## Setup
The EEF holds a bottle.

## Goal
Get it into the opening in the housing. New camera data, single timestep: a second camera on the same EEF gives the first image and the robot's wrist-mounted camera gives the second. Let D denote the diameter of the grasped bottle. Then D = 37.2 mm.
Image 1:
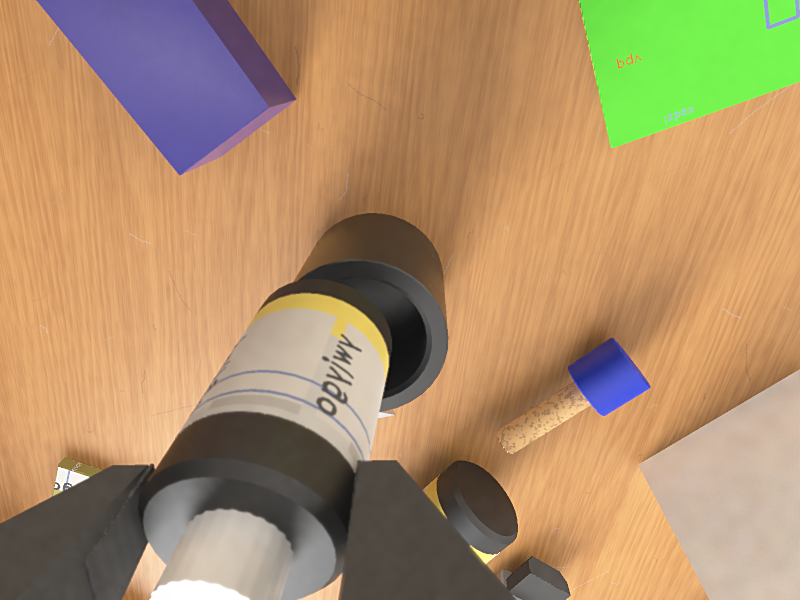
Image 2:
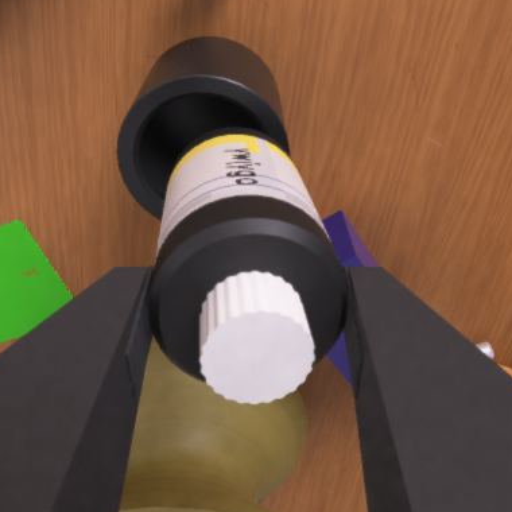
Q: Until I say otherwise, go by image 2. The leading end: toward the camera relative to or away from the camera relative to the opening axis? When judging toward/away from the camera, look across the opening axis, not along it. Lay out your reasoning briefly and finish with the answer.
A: Image 2: leading end at (234, 188), opening at (204, 160)
Image 1: leading end at (325, 335), opening at (360, 341)
Let g be the gap along the axis, d the offset away from image 2's camera, and s the offset to the right in image 2
s ≈ 9.2 mm
In image 2 it looks 6.7 mm out along the axis: 0.42 g + 0.91 d - 0.06 s = 6.7
In image 1 it looks 0.5 mm out along the axis: 0.49 g - 0.86 d + 0.12 s = 0.5
Solving: g = 7.0 mm, d = 4.7 mm
Final answer: away
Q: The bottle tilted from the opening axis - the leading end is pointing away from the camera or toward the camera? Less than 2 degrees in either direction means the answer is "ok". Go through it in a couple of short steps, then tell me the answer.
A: Leading end at (234, 188)
50 mm back along its center line: (246, 277)
If it were straight, that would be at (231, 299)
The difference has a component of 21.6 px toward the camera
At about 3.89 px/mm, that's 21.6 / 3.89 = 5.6 mm
Its rear end leans asin(5.6 / 50) = 6° that way, so its leading end points away from the camera
Final answer: away
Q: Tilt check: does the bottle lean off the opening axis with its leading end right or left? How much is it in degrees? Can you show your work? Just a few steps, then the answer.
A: Leading end at (234, 188)
50 mm back along its center line: (246, 277)
If it were straight, that would be at (231, 299)
The difference has a component of 12.8 px right
At about 4.86 px/mm, that's 12.8 / 4.86 = 2.6 mm
Its rear end leans asin(2.6 / 50) = 3° that way, so its leading end points left
Final answer: left, 3 degrees
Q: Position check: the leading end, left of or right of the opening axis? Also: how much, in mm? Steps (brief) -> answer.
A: Leading end at (234, 188), opening at (204, 160)
Gap along the axis ≈ 7.1 mm
Pushed straight in, it lands at (234, 177)
Its miss has a component of 31.3 px right
Scale that way ≈ 3.39 px/mm
Offset = 31.3 / 3.39 = 9.2 mm
Final answer: right, 9.2 mm
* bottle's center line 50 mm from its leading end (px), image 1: (265, 482)
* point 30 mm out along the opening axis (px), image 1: (346, 402)
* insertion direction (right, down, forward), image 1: [0.04, -0.40, 0.91]
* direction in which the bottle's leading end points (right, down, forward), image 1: [0.10, -0.49, 0.86]
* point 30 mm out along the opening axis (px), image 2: (197, 211)
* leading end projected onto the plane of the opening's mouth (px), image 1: (329, 323)
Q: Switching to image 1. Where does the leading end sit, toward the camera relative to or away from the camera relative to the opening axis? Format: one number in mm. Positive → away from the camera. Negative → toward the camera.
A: -2.8
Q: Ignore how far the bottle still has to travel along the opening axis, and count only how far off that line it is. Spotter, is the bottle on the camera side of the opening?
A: Yes
